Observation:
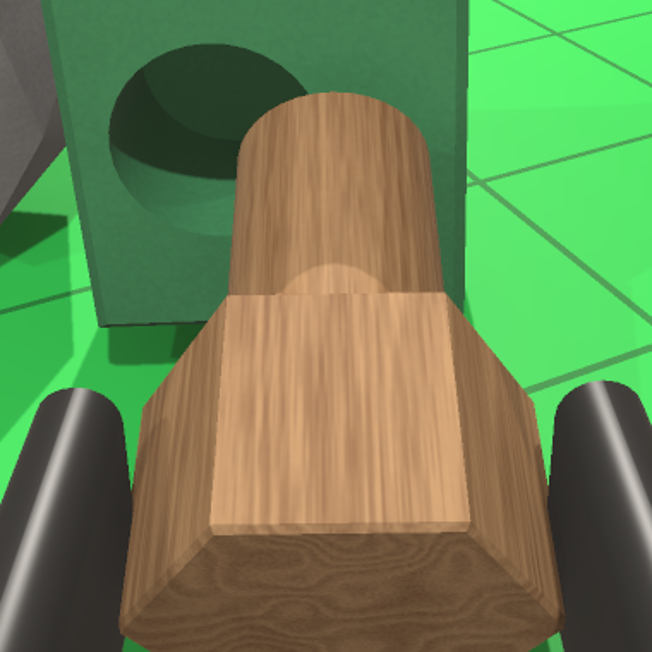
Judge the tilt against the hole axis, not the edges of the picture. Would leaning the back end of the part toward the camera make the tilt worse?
No
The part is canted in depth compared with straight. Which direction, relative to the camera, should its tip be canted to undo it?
Away from the camera
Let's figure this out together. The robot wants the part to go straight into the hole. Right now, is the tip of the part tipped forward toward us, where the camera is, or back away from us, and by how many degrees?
Forward toward us, 15 degrees.
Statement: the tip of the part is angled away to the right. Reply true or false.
false
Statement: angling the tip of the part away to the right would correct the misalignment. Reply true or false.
true
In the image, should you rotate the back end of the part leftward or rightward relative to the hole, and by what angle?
Leftward, 2°
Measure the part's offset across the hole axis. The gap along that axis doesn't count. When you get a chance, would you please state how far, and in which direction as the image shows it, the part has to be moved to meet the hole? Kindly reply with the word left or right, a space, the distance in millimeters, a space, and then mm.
left 13 mm
